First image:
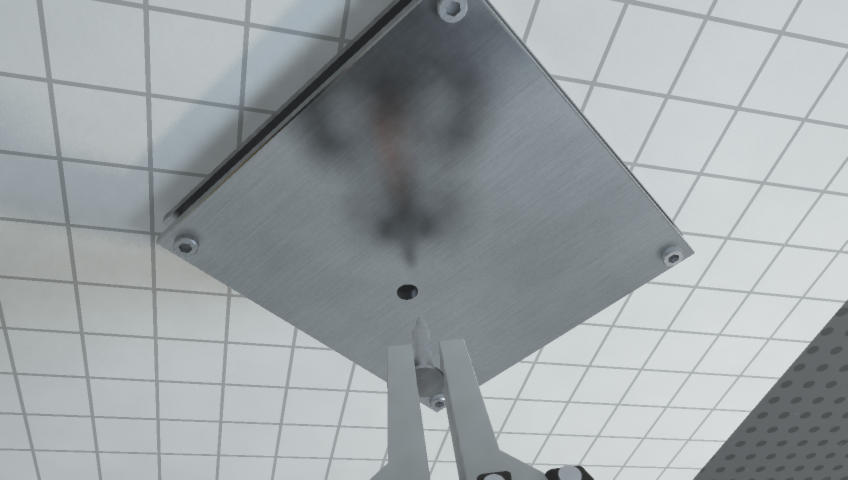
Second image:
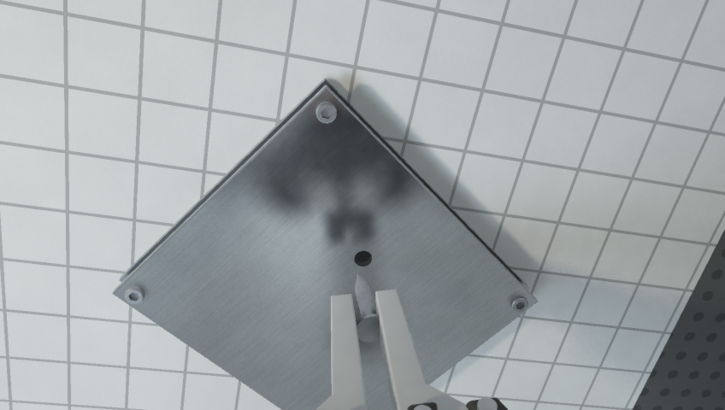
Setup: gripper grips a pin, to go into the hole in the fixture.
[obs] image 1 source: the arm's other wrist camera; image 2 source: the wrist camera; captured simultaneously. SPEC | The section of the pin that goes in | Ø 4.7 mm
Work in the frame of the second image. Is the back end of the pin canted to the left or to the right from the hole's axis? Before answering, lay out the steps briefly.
Tip at [358, 274]
20 mm back along its center line: [369, 315]
If it were straight, that would be at [364, 309]
The difference has a component of 3.3 px to the right
At about 3.32 px/mm, that's 3.3 / 3.32 = 1.0 mm
Its back end leans asin(1.0 / 20) = 3° that way, so its tip points to the left
So: Right
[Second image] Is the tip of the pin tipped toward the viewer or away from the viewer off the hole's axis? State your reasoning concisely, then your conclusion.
If it were straight, the pin would be seen about 33° from end-on
It's seen about 40° from end-on
Its back end leans 40 - 33 = 7° away from the viewer, so its tip points toward the viewer
So: Toward
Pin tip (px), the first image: [420, 315]
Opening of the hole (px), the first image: [407, 292]
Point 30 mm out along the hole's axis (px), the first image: [418, 373]
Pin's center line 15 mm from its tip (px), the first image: [422, 352]
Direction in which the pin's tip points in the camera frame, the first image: [-0.05, -0.55, 0.83]
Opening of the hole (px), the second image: [363, 258]
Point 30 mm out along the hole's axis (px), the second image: [373, 309]
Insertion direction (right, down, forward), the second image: [-0.10, -0.42, 0.90]
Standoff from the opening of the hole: 9.7 mm
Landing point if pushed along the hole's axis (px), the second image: [355, 259]
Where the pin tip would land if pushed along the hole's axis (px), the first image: [416, 291]
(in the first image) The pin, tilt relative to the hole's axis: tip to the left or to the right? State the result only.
Right
